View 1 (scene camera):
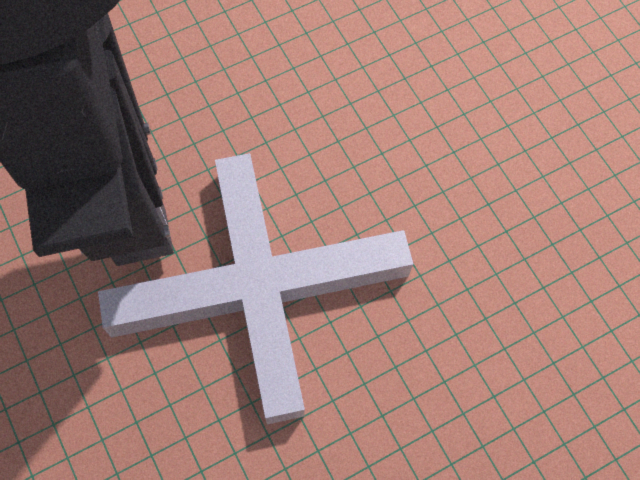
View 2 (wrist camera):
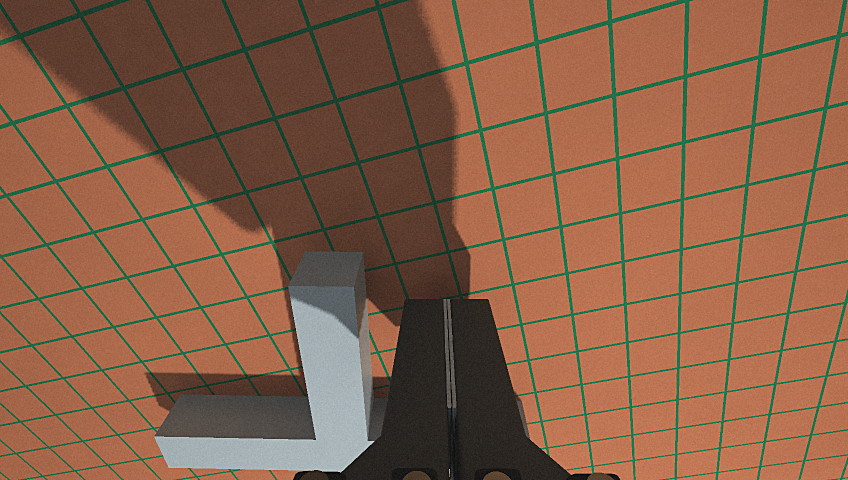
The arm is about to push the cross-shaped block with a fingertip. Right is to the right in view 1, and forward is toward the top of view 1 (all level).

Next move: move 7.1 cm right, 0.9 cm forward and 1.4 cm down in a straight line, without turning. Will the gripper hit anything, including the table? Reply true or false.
true
